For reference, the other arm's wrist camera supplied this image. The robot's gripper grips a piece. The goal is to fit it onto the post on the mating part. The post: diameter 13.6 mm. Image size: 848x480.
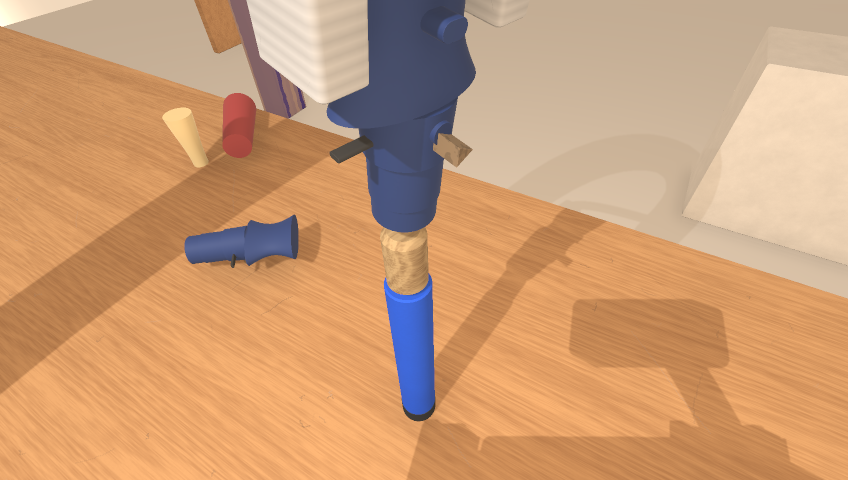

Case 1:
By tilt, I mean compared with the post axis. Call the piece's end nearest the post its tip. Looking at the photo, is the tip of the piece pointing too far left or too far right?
It's pointing too far left.
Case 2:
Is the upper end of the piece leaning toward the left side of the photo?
No
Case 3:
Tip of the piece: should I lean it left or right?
Right.
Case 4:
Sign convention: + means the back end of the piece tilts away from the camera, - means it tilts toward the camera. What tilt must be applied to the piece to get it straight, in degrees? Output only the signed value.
+6
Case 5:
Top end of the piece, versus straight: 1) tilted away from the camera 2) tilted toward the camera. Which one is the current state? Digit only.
2
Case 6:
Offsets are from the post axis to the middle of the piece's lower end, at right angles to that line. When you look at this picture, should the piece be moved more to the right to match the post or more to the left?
left
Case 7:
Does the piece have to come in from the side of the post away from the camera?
Yes
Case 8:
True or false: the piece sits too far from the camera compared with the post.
True
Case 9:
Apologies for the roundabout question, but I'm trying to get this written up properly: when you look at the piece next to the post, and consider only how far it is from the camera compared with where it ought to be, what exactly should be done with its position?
Move it closer to the camera
